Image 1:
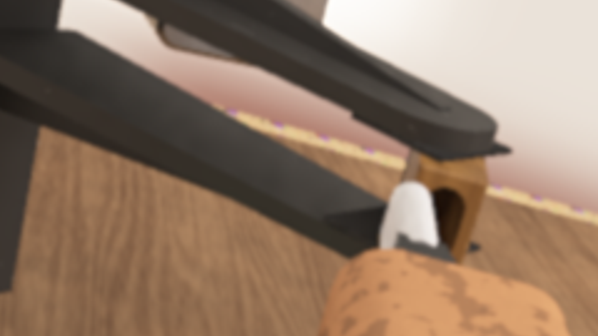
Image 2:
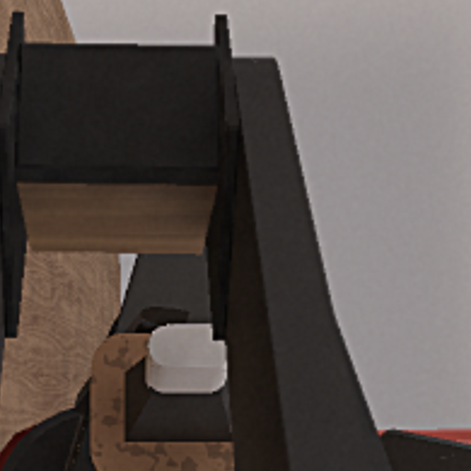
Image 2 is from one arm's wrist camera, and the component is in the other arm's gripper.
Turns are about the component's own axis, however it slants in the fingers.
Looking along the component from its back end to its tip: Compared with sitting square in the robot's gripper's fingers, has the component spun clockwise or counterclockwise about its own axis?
Clockwise

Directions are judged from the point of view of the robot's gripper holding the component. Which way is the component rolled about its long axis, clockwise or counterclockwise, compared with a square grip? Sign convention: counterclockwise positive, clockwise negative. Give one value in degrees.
-16.2

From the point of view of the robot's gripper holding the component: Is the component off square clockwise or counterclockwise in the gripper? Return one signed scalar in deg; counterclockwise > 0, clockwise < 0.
-16.2

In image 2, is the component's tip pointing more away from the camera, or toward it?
Toward
